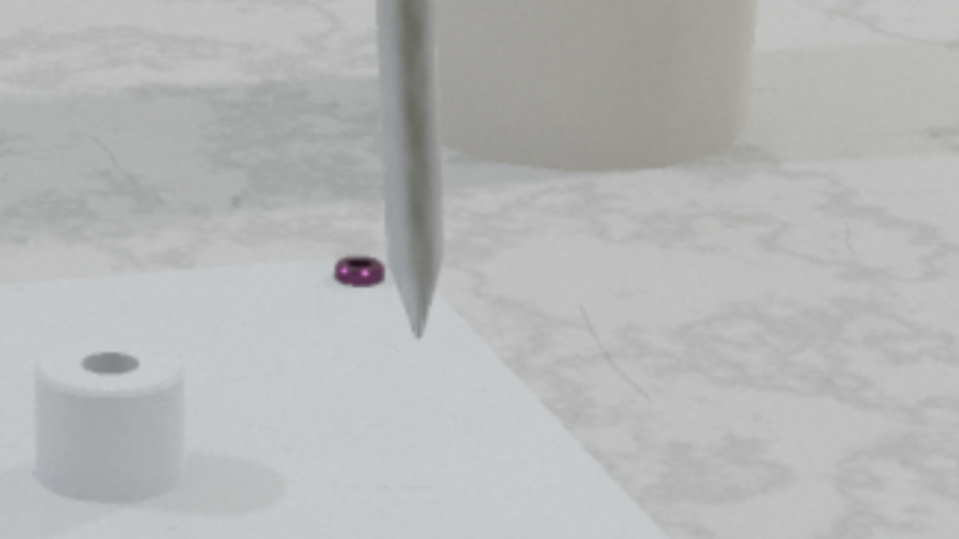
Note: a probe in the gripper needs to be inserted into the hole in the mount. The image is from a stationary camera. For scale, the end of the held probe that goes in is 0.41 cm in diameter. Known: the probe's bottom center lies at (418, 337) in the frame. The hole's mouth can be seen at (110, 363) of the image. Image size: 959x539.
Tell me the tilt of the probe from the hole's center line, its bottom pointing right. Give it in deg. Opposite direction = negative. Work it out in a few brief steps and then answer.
Bottom at (418, 337)
20 mm back along its center line: (407, 62)
If it were straight, that would be at (430, 62)
The difference has a component of 21.9 px left
At about 14.67 px/mm, that's 21.9 / 14.67 = 1.5 mm
Its back end leans asin(1.5 / 20) = 4° that way, so its bottom points right
Answer: +4

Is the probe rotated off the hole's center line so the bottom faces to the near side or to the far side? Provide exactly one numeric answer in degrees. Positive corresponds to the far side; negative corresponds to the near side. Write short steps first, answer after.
If it were straight, the probe would be seen about 69° from end-on
It's seen about 69° from end-on
Its back end leans 69 - 69 = 0°
Answer: 0

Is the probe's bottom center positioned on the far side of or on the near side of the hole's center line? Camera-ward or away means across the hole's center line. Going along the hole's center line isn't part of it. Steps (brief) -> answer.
Bottom at (418, 337), hole at (110, 363)
Gap along the axis ≈ 6.7 mm
Pushed straight in, it lands at (414, 424)
Its miss has a component of 54.0 px to the near side
Scale that way ≈ 5.24 px/mm
Offset = 54.0 / 5.24 = 10.3 mm
Answer: Near side
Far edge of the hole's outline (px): (111, 352)
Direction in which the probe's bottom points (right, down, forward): [0.06, 0.91, 0.42]
